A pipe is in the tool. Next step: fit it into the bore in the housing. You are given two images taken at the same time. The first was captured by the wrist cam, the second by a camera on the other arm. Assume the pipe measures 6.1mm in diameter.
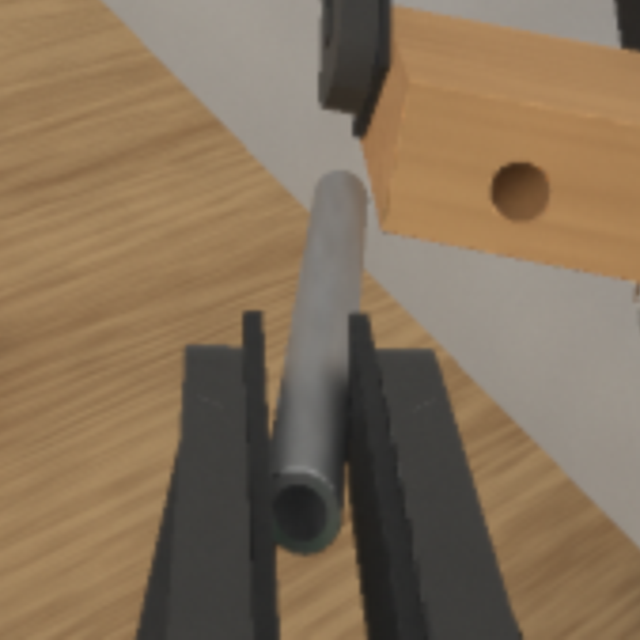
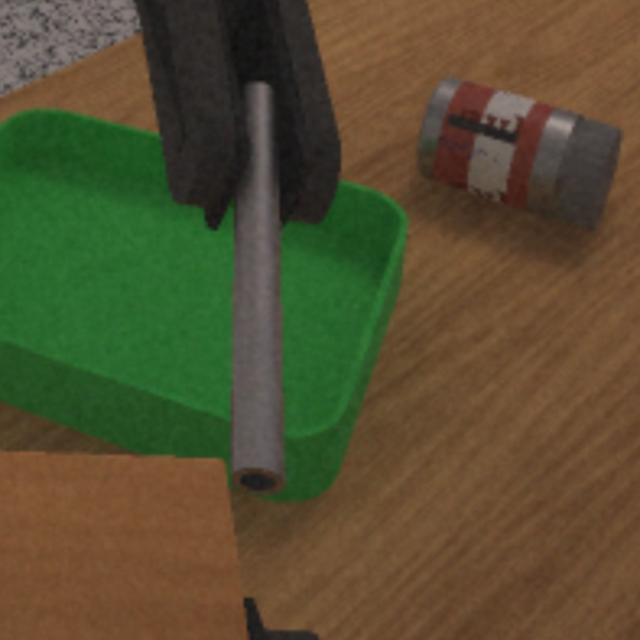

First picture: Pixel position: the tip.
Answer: (341, 198)
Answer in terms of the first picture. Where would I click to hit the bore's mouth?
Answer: (520, 193)
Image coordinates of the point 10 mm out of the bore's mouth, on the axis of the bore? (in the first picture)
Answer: (539, 234)
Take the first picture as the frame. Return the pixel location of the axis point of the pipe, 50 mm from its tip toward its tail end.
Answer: (309, 439)
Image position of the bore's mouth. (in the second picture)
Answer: (76, 503)
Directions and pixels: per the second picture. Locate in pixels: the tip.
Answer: (257, 481)
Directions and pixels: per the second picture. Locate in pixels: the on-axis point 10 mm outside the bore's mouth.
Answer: (73, 419)
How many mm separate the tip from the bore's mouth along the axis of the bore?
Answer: 4.7 mm
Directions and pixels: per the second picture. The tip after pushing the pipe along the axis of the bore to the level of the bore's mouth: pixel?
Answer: (263, 522)
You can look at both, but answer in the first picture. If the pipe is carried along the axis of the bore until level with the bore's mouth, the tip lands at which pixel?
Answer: (337, 179)
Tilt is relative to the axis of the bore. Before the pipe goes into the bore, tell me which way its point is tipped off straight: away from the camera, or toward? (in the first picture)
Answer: Away
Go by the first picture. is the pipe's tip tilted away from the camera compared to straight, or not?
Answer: yes
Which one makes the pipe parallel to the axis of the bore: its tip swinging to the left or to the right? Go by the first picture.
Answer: Left
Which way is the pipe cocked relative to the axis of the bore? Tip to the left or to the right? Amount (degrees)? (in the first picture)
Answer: Right, 6 degrees
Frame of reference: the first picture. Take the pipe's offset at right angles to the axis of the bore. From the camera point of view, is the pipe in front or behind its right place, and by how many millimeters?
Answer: In front, 7.6 mm
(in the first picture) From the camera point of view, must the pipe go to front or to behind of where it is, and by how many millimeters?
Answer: To behind, 7.6 mm
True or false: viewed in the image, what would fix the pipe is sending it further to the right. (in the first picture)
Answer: True
